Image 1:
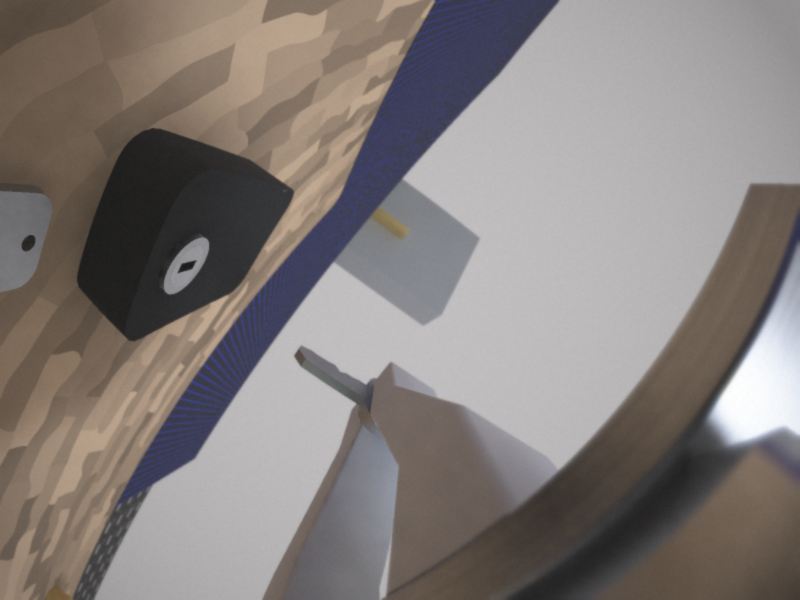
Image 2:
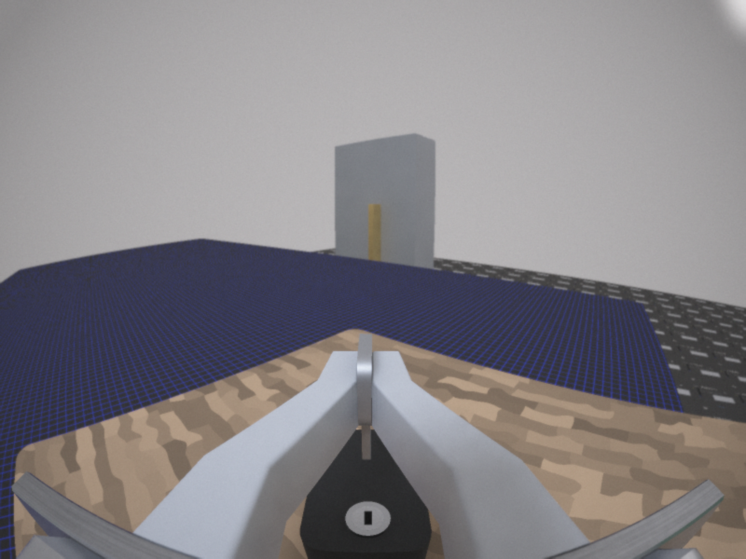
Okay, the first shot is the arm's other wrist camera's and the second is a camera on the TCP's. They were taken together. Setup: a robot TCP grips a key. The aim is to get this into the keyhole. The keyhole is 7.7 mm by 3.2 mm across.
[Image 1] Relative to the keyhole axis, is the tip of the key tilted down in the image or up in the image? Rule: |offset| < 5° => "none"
none

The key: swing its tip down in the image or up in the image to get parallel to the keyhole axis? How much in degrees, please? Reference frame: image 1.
0°

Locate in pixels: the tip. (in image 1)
[297, 350]

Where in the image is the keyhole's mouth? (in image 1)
[187, 266]

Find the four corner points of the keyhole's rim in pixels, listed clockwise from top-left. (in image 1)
[181, 263], [196, 259], [192, 269], [176, 273]

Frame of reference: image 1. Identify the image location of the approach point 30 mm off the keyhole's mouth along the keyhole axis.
[270, 331]

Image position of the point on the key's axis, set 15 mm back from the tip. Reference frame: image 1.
[344, 382]

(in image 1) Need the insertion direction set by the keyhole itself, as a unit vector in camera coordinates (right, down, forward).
[-0.80, -0.58, -0.14]

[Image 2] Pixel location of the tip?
[366, 457]

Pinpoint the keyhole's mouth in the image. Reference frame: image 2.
[367, 517]

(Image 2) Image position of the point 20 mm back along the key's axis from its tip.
[365, 412]

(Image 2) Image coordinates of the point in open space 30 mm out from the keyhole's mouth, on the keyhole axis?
[367, 473]

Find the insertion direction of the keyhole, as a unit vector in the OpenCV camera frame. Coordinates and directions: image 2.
[0.00, 0.97, 0.23]

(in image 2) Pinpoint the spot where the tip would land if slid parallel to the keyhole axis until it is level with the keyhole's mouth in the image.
[367, 517]

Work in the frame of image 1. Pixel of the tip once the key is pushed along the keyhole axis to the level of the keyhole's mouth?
[187, 265]
